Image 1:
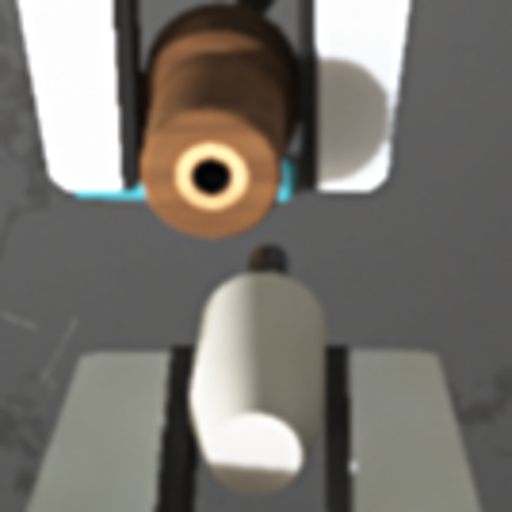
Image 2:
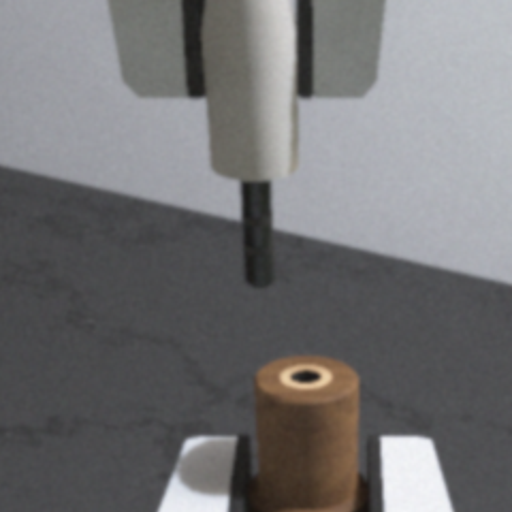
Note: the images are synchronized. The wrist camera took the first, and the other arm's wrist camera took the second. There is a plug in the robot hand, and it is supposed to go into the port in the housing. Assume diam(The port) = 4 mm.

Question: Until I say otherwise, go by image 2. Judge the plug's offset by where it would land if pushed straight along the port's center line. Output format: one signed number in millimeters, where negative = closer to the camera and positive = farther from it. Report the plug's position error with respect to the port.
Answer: 3.4
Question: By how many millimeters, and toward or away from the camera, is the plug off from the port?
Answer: 3.4 mm away from the camera.
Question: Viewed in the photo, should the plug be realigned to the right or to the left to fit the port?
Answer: Right
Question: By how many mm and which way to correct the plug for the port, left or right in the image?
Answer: 5.1 mm right
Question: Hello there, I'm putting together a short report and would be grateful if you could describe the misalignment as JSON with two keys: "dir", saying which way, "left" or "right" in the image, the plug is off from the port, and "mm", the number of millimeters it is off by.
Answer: {"dir": "left", "mm": 5.1}
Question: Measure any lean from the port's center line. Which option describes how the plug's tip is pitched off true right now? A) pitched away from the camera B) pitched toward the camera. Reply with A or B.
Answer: A
